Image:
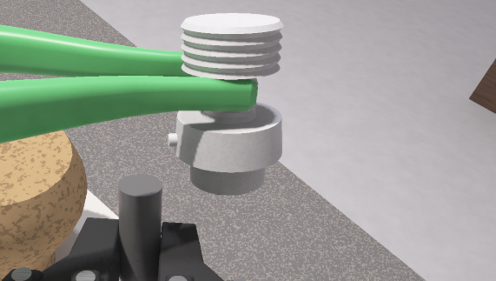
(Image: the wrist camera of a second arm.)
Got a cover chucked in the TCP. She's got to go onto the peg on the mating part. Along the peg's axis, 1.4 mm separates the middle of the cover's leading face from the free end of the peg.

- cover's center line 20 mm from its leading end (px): (229, 107)

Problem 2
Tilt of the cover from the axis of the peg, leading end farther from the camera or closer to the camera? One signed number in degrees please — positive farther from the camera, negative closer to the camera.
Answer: -2
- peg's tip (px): (140, 184)
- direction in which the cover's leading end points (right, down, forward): [0.02, 0.89, 0.46]
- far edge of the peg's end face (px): (142, 174)
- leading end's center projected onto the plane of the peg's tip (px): (226, 182)

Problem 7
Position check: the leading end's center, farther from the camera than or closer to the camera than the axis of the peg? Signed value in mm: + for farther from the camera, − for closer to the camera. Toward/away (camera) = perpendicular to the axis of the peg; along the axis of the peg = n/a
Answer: 3.9

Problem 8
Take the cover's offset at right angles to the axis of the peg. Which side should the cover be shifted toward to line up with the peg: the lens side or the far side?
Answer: the lens side
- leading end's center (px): (227, 178)

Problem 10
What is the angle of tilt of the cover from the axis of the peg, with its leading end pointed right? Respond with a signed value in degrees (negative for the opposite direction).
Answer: 4

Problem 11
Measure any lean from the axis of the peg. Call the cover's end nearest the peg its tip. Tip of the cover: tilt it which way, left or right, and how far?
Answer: 4° to the left
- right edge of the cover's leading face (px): (264, 178)
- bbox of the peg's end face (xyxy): [118, 174, 162, 196]
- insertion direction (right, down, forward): [-0.05, 0.87, 0.49]

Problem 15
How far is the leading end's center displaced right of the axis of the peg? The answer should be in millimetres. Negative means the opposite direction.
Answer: 23.4
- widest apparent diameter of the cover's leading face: 74 px
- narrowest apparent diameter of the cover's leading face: 33 px
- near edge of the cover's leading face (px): (229, 196)
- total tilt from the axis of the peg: 5°
